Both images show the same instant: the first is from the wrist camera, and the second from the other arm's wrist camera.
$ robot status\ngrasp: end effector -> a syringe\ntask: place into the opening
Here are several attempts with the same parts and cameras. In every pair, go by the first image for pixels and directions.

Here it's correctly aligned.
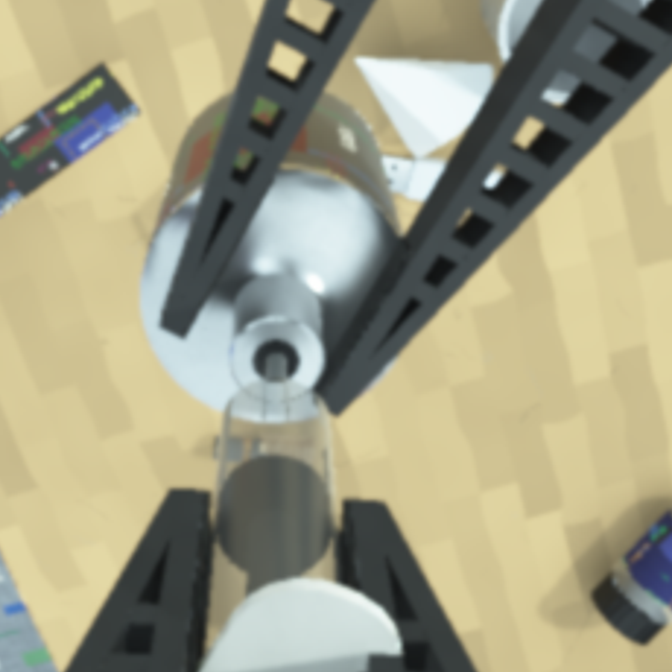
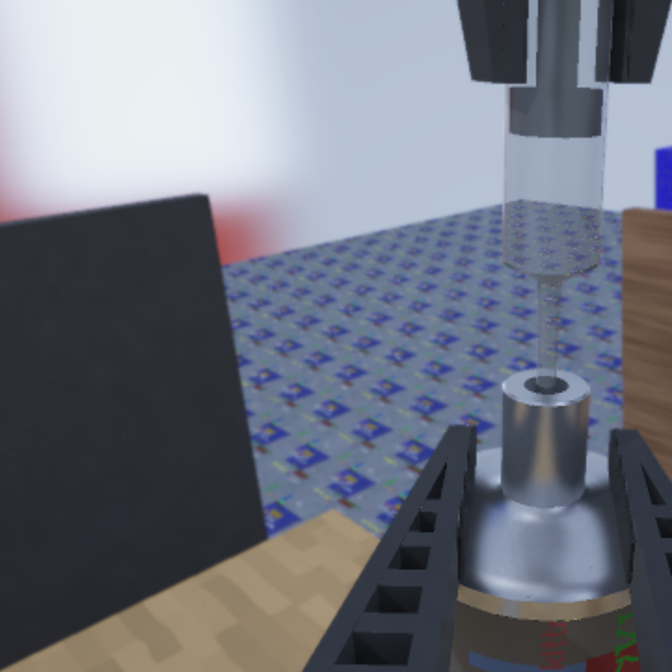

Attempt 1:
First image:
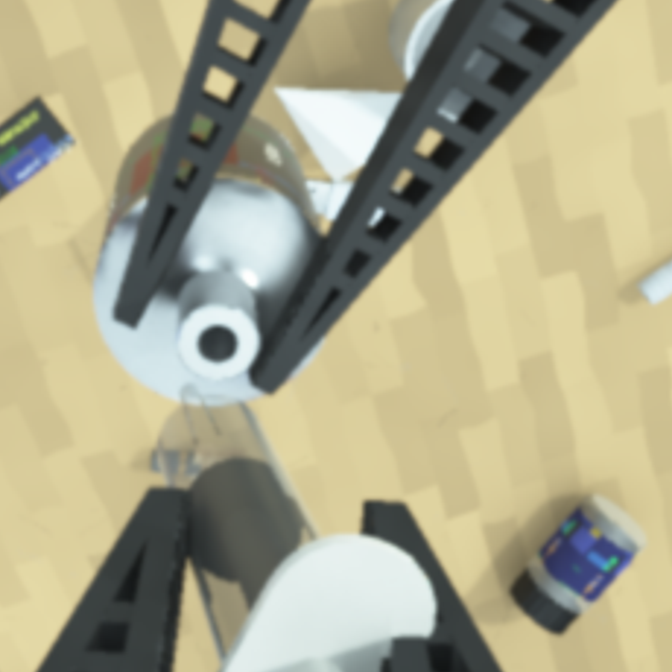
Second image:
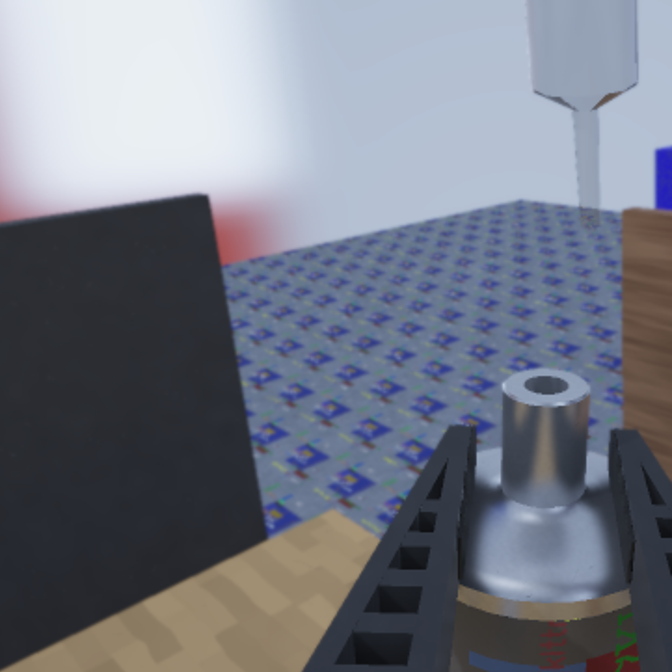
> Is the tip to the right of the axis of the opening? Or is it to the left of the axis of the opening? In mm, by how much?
Left, 4.6 mm
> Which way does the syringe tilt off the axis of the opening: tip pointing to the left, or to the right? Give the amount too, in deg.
Left, 9°
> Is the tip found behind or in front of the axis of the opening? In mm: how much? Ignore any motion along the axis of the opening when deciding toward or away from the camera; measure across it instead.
In front, 3.1 mm
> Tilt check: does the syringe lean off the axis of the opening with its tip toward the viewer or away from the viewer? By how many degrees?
Away, 4°
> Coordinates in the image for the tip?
[188, 392]
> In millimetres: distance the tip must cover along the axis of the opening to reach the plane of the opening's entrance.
25.5 mm

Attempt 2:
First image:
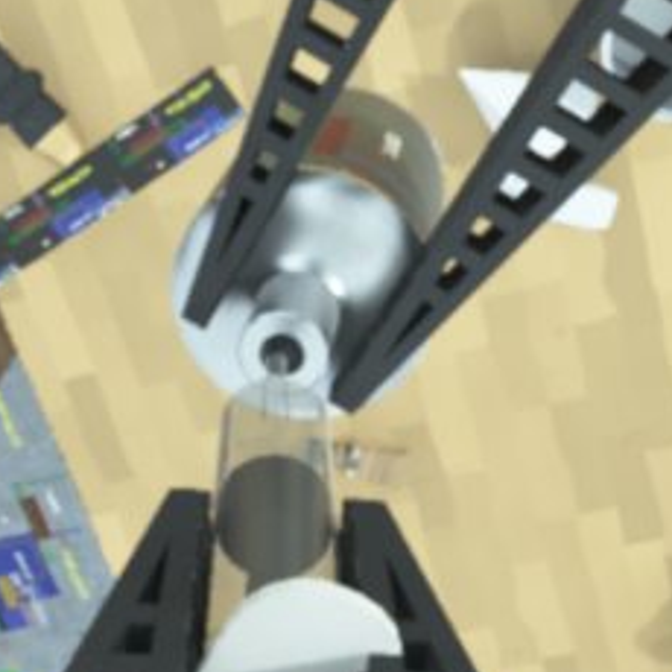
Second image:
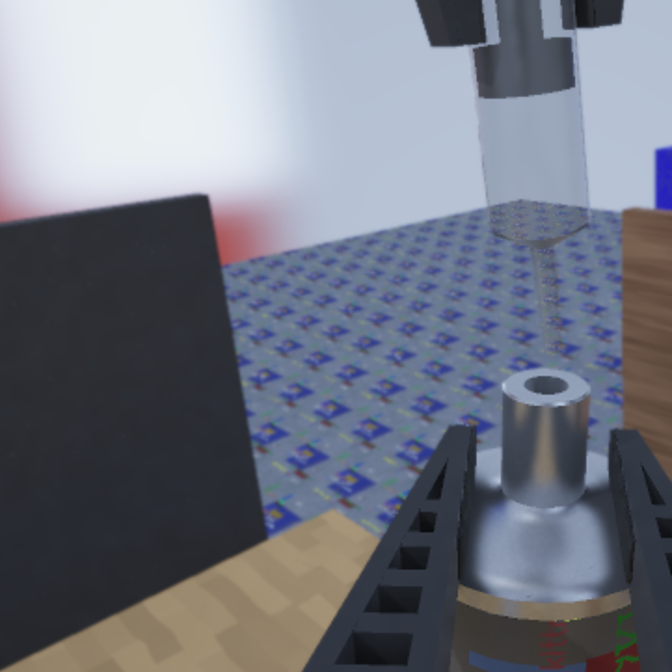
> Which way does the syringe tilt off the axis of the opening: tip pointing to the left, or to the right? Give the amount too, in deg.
Left, 8°
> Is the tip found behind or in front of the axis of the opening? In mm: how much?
In front, 1.7 mm
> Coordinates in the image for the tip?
[276, 361]
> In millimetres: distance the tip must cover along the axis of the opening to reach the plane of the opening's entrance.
6.3 mm

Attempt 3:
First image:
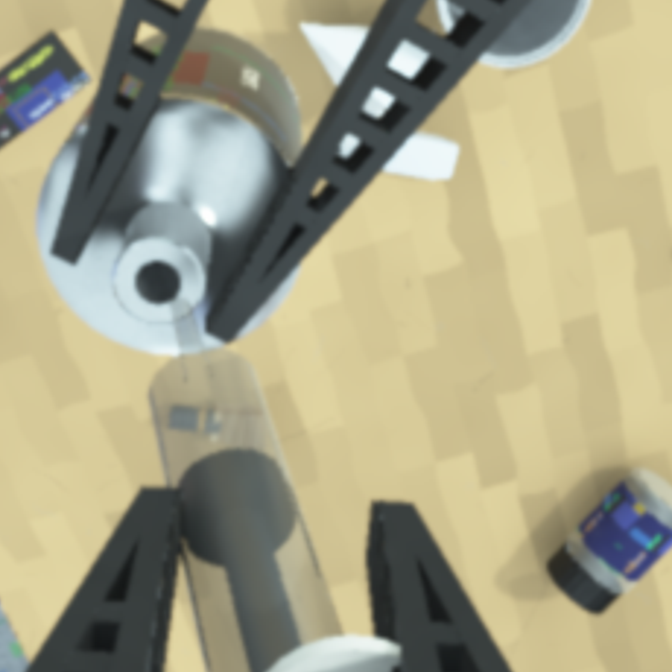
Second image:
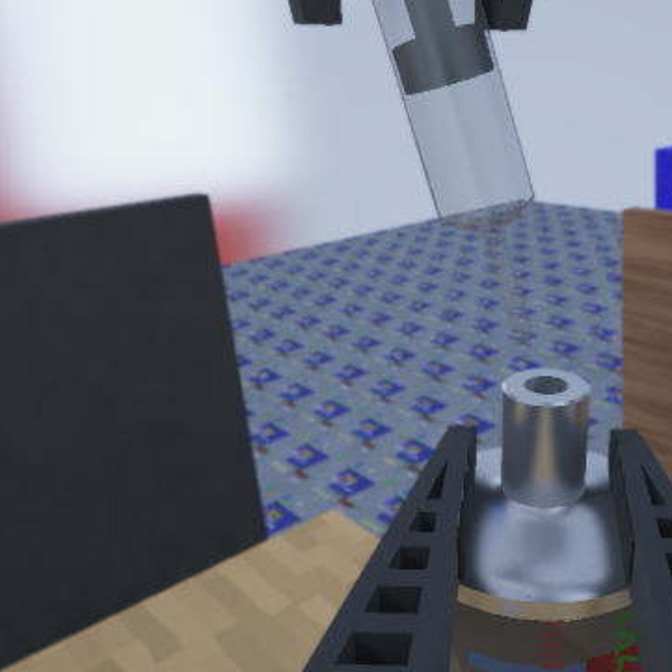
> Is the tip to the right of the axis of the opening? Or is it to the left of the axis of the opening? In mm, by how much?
Right, 3.8 mm
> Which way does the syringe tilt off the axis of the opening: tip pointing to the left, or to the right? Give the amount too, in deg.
Left, 15°
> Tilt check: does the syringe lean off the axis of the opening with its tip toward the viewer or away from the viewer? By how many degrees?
Toward, 9°
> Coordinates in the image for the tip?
[179, 305]
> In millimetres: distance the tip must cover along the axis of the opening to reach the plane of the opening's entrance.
8.5 mm

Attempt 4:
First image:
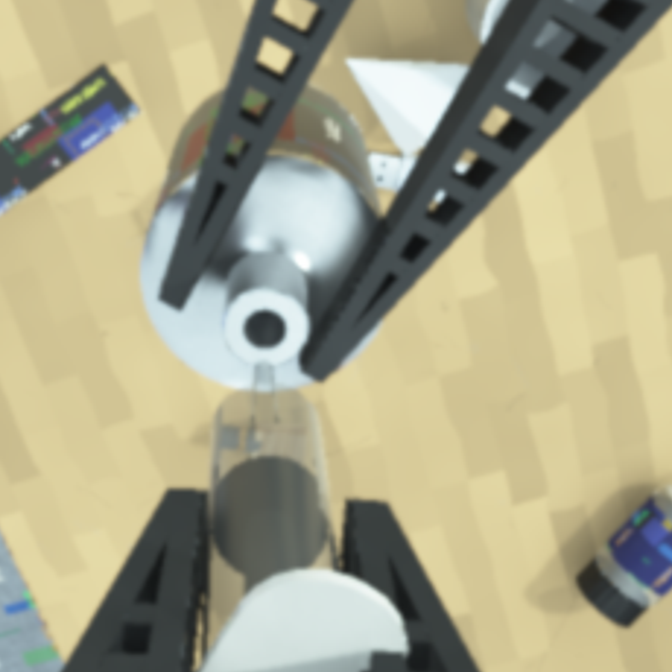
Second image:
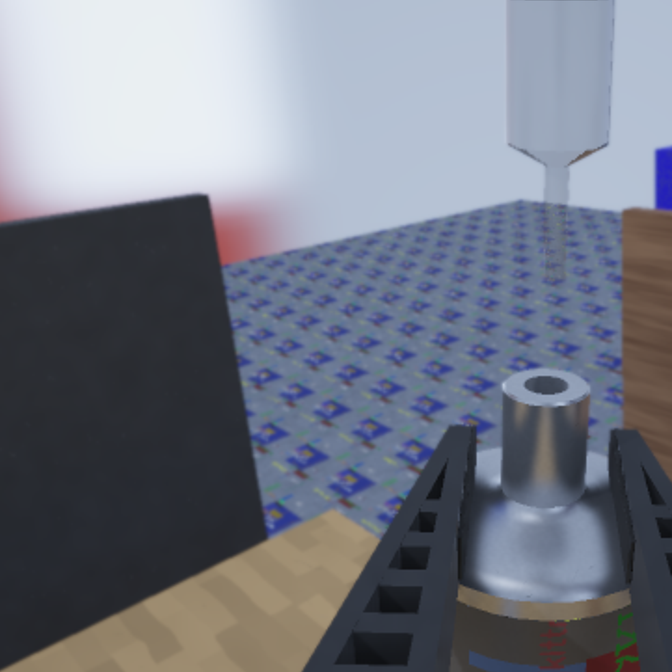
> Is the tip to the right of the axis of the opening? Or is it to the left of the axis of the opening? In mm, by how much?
Left, 0.1 mm
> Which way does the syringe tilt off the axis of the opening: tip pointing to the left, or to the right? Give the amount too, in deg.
Left, 2°
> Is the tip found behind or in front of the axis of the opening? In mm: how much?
In front, 1.3 mm
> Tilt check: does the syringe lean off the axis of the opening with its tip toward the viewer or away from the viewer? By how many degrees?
Away, 1°
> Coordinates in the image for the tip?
[263, 368]
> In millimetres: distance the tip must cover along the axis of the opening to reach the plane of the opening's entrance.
17.5 mm

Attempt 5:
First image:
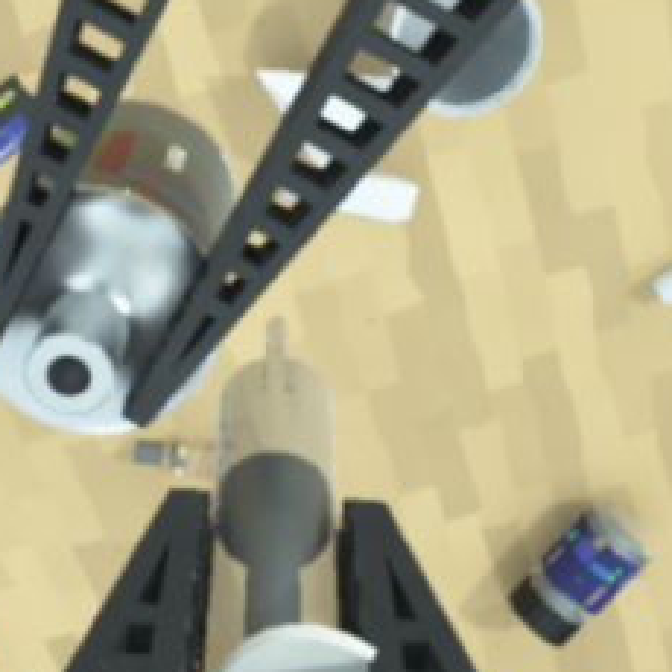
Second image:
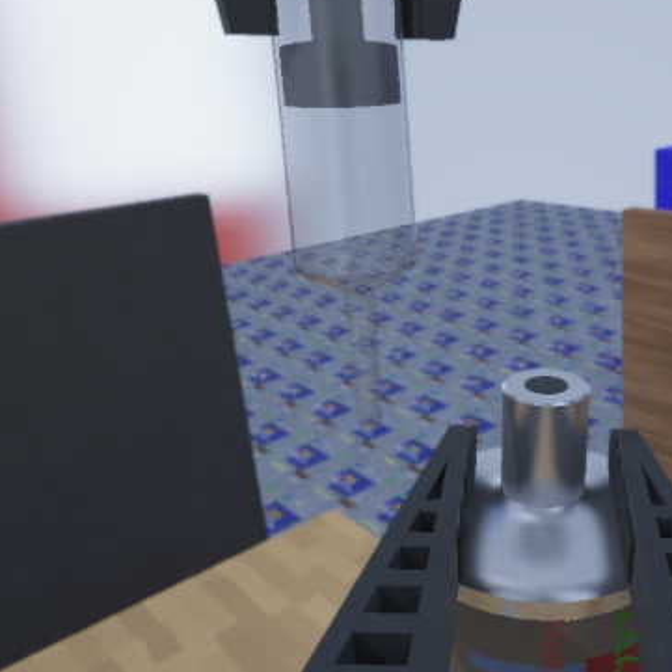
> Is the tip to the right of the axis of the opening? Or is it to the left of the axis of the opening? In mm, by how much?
Right, 28.6 mm
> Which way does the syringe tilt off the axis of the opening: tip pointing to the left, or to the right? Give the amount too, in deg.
Left, 1°
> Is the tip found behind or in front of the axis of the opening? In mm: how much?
In front, 17.5 mm
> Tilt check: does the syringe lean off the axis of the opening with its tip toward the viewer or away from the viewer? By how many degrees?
Toward, 8°
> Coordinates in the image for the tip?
[277, 323]
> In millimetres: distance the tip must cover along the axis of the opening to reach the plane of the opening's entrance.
5.2 mm
